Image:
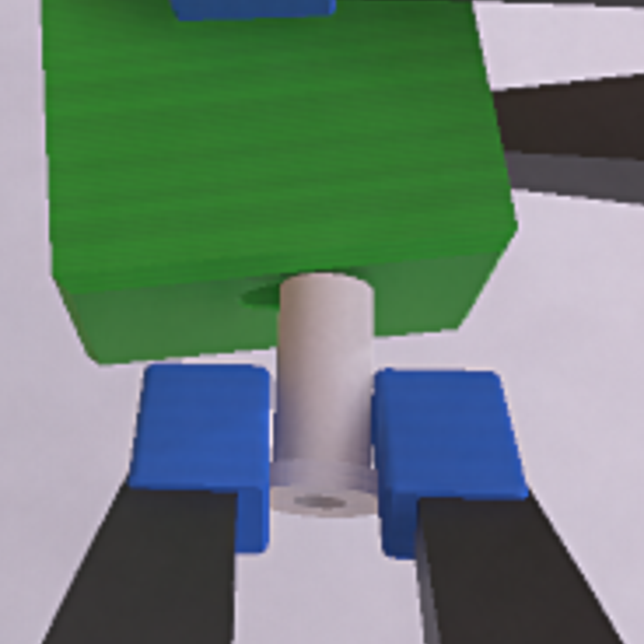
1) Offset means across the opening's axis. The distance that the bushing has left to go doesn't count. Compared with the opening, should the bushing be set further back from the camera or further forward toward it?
Further back
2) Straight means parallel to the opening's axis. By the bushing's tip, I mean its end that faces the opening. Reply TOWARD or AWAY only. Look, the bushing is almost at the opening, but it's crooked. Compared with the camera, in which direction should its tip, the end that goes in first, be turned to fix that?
TOWARD
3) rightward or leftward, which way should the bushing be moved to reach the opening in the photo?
leftward
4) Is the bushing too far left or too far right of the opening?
right
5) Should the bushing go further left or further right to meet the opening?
left
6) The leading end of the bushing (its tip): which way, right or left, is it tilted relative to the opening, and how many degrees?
Right, 9.2°
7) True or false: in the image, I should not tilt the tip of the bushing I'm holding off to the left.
False
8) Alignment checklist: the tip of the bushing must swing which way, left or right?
left
